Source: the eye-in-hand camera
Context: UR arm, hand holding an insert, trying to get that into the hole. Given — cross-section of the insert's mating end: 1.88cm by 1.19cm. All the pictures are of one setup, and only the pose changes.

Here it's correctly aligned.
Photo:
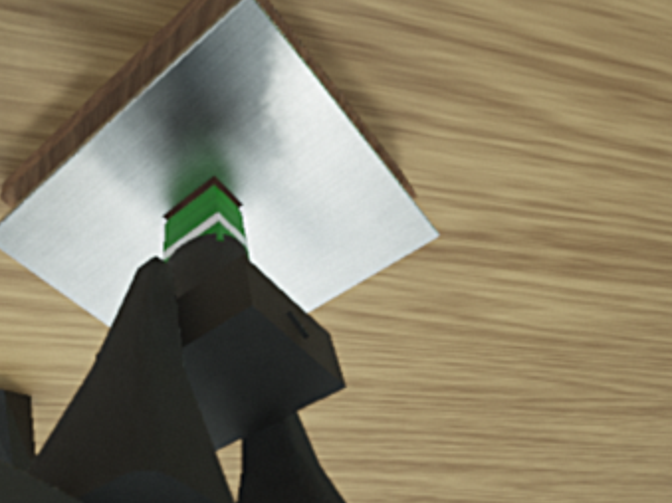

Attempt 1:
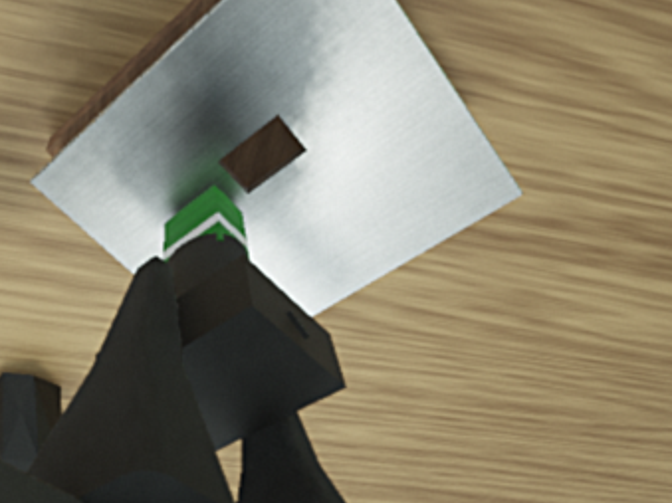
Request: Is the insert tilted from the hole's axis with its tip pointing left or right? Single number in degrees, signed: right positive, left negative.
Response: -3
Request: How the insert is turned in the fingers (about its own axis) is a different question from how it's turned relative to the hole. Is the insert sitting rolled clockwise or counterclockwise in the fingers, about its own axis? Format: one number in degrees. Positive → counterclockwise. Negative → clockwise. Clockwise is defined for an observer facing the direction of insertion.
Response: 0
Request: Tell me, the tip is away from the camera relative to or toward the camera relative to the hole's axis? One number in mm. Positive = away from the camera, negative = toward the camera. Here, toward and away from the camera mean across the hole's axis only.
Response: 15.9
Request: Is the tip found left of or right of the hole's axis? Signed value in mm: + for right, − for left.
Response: -16.9
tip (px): (202, 216)
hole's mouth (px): (262, 156)
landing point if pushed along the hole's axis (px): (202, 211)
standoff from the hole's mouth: 2.5 mm

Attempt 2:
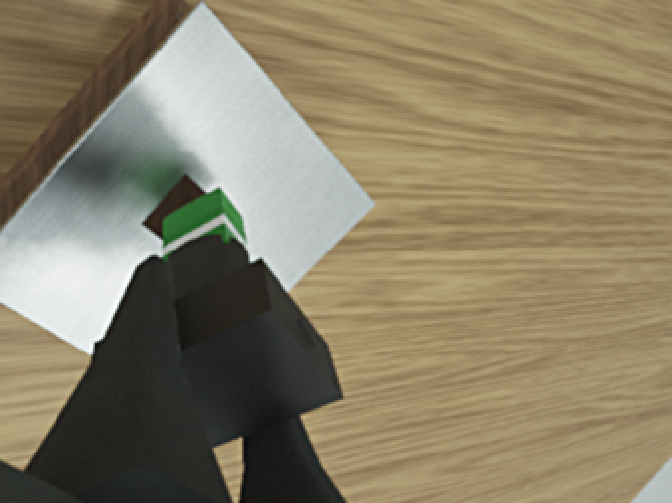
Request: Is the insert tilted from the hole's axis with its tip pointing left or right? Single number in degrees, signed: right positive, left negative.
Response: 17
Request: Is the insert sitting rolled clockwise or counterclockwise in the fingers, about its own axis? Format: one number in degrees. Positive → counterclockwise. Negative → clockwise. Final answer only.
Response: -8
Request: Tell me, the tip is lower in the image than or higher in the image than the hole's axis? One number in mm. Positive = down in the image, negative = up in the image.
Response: -3.1
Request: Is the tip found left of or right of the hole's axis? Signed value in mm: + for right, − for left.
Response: 3.5
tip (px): (202, 216)
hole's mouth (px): (177, 211)
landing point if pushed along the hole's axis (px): (189, 200)
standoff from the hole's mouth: 11.9 mm
